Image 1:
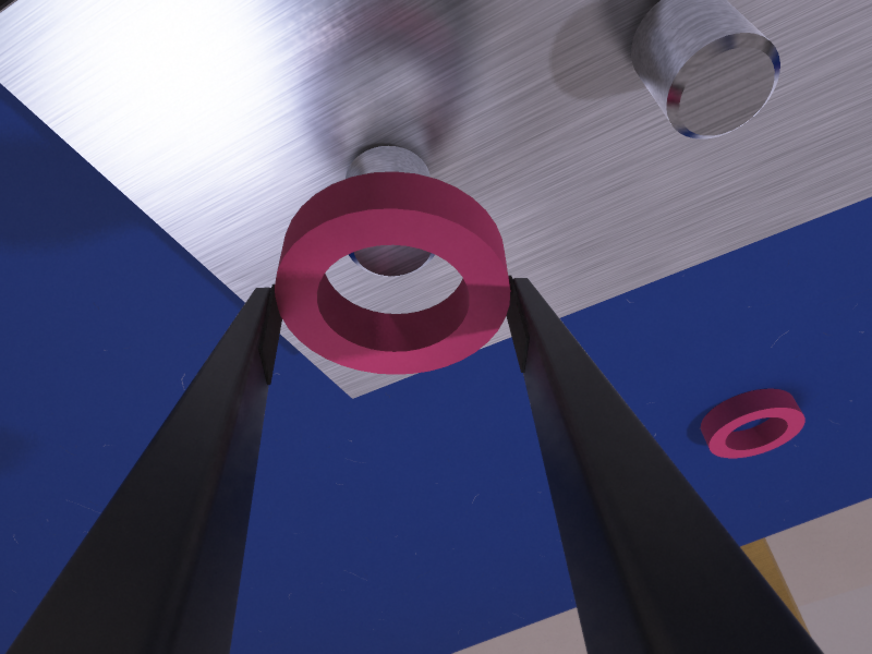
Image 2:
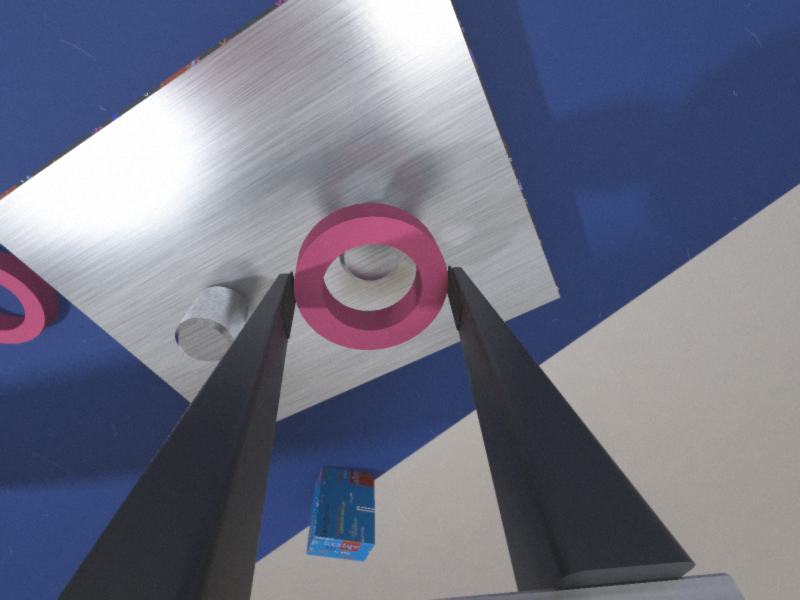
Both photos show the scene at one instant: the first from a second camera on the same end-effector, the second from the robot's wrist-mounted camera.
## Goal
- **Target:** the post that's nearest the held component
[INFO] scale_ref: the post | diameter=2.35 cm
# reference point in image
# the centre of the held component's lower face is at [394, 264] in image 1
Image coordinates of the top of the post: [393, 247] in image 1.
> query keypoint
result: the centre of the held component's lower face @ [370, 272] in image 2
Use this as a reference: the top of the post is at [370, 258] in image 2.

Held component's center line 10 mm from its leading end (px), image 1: [393, 295]
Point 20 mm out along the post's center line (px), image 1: [397, 305]
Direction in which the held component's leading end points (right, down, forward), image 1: [-0.02, -0.74, 0.67]
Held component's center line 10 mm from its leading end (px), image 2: [372, 286]
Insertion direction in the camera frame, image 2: [-0.06, -0.54, 0.84]
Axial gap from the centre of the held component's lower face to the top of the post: 8.1 mm
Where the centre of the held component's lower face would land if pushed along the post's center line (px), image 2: [370, 261]
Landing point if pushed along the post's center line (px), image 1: [393, 242]
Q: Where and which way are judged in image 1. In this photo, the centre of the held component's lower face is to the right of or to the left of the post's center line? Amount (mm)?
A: 0.1 mm right
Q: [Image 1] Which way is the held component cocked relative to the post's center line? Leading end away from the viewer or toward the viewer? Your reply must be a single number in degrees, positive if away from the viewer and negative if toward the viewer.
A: 0.0
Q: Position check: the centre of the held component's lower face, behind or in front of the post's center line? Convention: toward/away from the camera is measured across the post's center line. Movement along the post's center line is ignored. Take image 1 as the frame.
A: In front
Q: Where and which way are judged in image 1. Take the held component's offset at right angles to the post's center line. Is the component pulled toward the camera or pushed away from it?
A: pulled
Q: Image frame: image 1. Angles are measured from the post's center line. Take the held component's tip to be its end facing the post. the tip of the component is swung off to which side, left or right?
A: right
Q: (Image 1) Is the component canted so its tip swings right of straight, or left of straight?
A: Right
